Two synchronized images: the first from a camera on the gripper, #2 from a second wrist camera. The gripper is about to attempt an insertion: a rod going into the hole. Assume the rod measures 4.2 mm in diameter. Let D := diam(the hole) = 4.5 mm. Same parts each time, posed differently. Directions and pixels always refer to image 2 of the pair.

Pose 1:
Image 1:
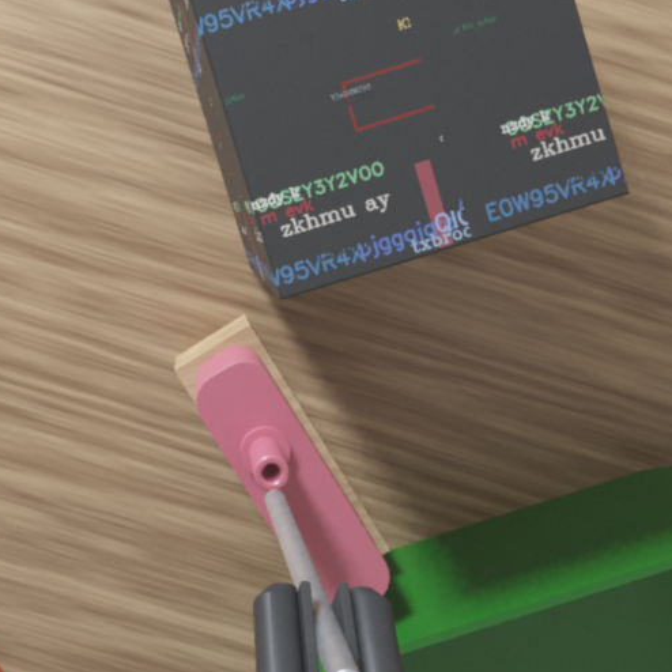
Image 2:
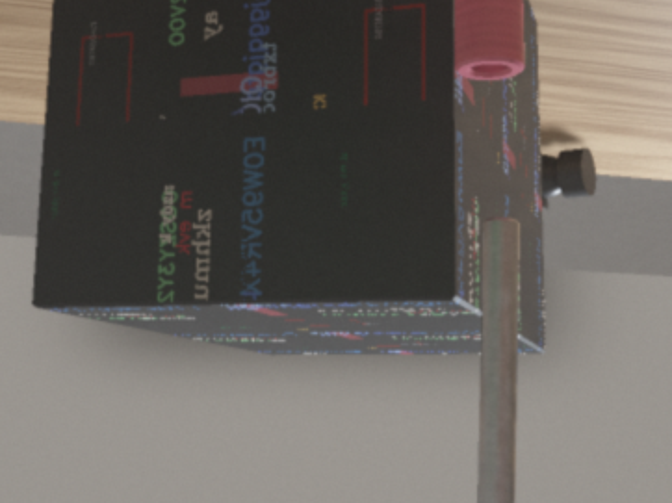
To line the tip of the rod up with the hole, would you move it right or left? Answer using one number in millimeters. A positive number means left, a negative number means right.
1
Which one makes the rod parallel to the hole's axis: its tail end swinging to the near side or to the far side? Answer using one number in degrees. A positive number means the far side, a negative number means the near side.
1
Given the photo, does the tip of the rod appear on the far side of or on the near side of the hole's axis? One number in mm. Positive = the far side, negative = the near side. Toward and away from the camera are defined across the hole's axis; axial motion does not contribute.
1
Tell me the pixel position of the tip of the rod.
(501, 220)

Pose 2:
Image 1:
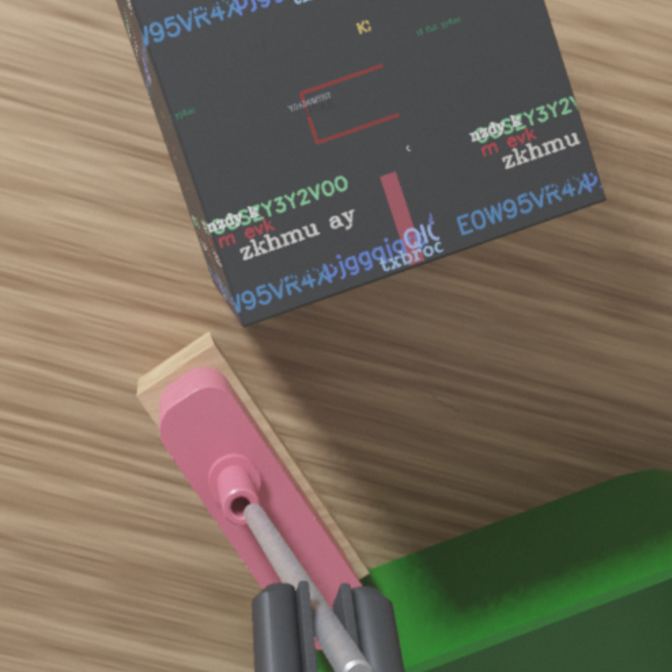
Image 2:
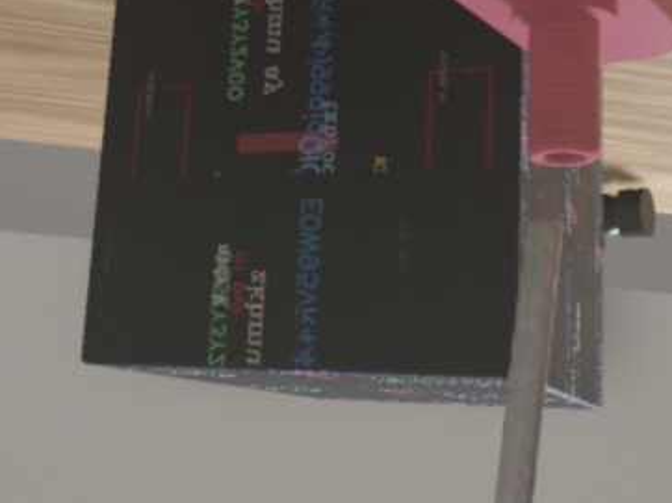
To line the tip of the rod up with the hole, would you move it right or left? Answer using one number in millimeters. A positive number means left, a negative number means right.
-2
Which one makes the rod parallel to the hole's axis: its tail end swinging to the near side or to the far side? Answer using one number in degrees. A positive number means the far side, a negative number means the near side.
-2
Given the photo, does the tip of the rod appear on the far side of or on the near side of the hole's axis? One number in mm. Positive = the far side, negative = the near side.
1
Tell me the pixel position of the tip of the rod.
(544, 222)

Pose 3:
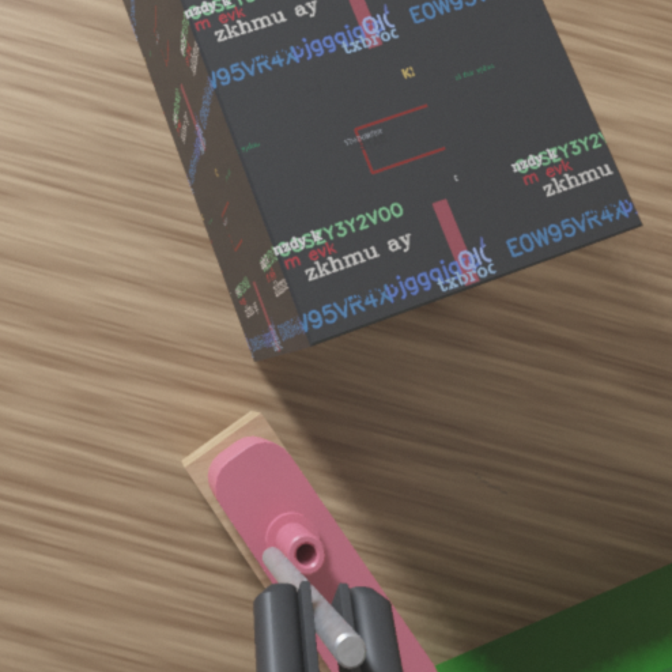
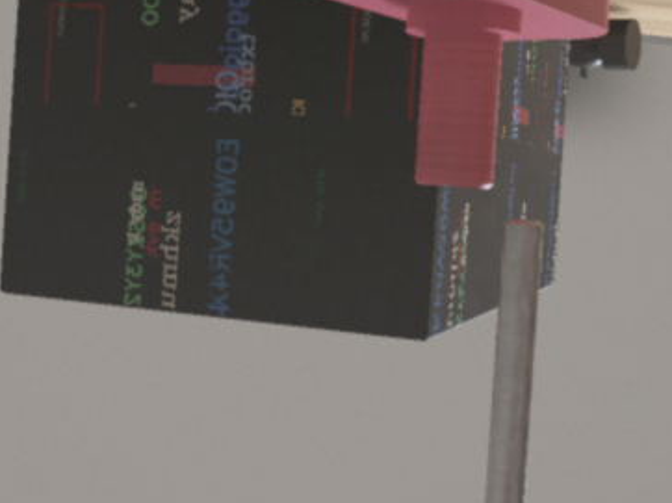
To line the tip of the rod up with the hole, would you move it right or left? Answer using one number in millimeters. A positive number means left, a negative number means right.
8
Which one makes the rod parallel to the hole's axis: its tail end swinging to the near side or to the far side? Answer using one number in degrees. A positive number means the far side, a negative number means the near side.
-1
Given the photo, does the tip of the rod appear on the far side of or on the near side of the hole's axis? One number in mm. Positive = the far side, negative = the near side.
1
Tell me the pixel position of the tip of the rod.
(523, 220)

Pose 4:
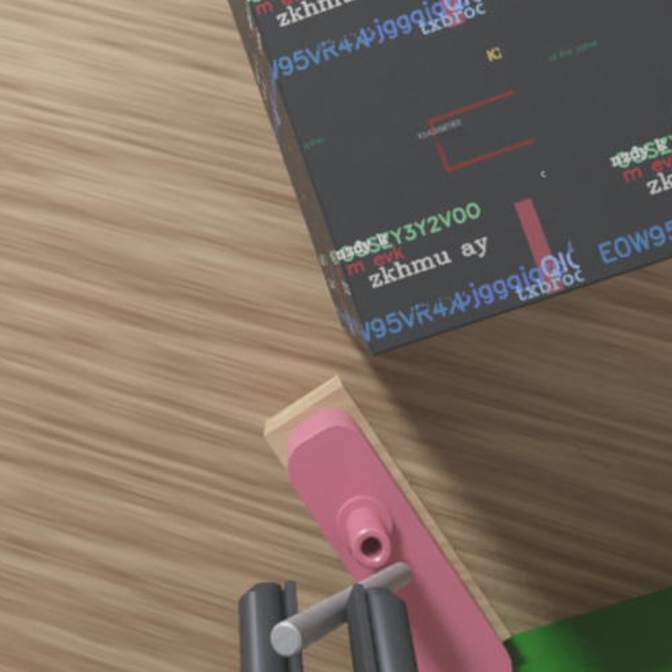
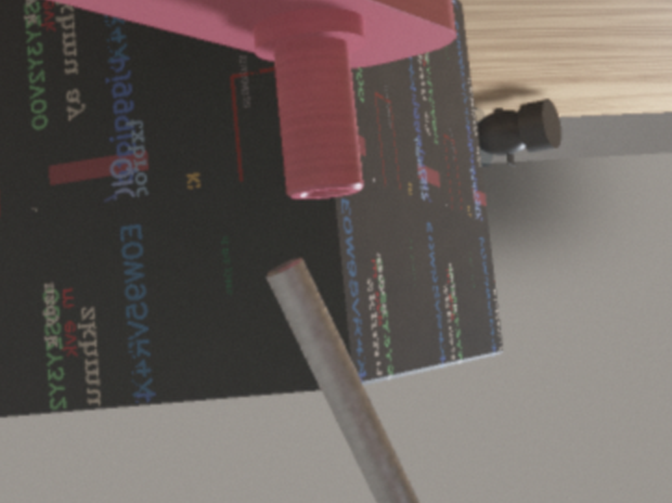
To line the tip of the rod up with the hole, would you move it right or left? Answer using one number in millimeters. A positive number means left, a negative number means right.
-5
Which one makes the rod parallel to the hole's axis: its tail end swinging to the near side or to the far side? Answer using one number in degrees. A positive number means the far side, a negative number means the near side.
-11
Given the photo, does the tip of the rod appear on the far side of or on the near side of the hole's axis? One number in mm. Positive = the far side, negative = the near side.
-2
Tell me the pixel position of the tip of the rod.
(283, 265)

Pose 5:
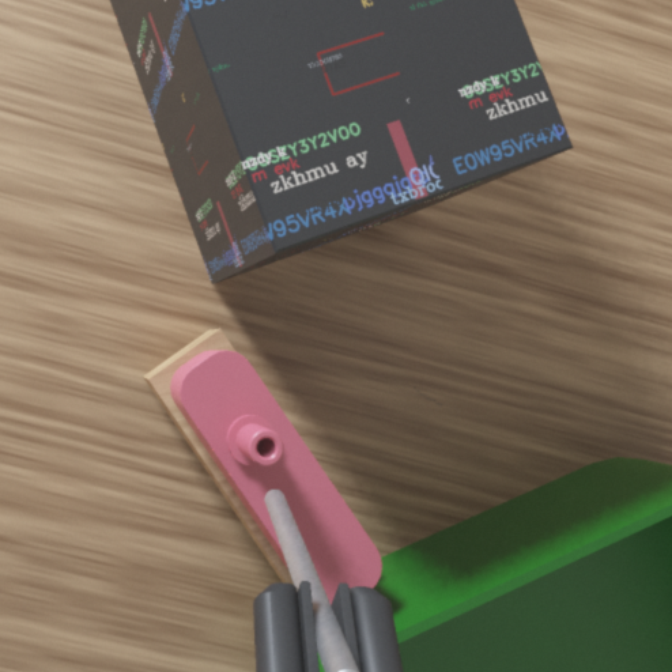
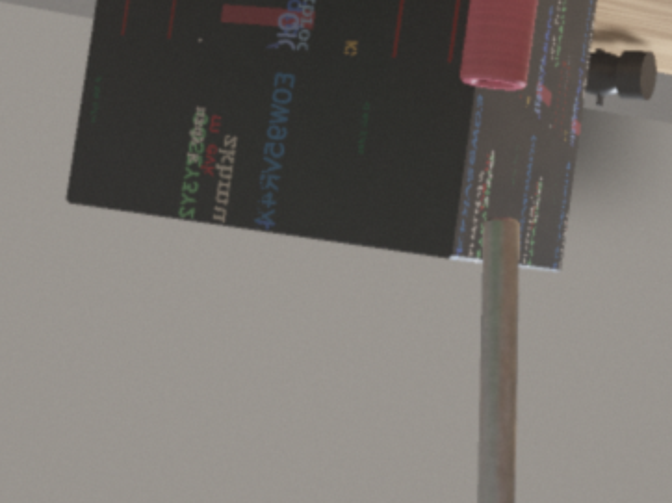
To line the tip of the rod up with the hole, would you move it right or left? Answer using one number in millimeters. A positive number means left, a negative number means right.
3
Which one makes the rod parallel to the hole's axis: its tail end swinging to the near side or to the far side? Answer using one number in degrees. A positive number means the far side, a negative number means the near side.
9
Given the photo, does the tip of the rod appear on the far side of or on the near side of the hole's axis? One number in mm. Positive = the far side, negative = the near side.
-8
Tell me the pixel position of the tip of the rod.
(501, 220)

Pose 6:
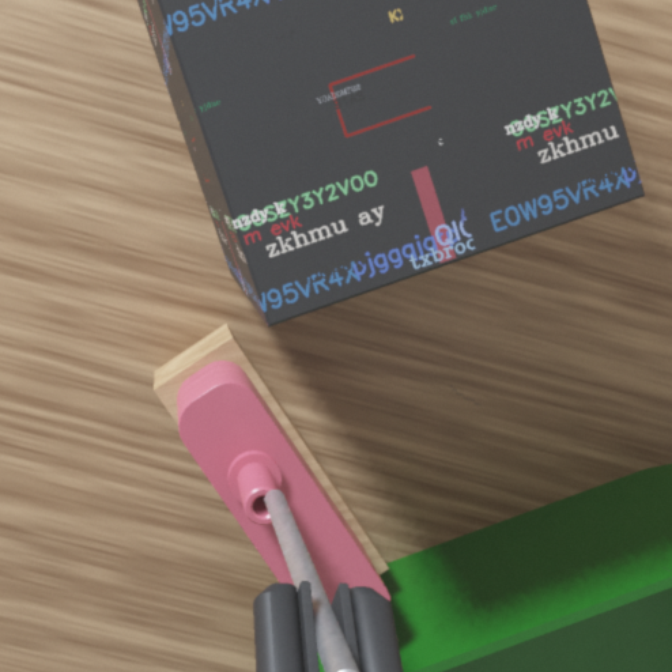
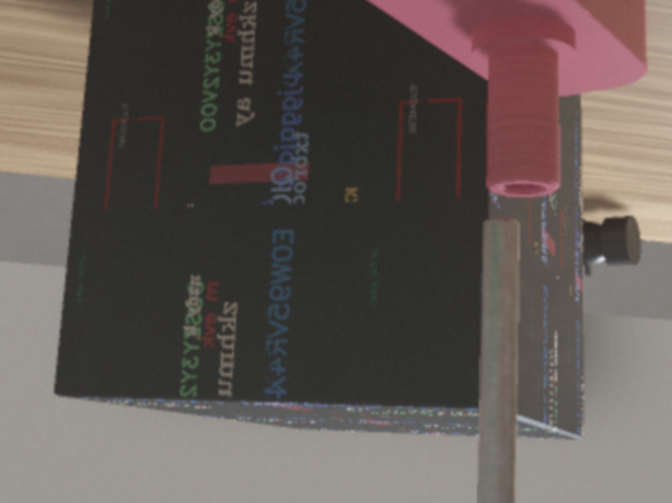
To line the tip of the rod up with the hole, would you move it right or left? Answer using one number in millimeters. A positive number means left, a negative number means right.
-2
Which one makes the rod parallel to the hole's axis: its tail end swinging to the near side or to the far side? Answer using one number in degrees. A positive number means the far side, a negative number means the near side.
-1
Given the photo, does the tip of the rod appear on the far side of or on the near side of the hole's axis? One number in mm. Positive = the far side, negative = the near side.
3
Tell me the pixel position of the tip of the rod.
(501, 220)
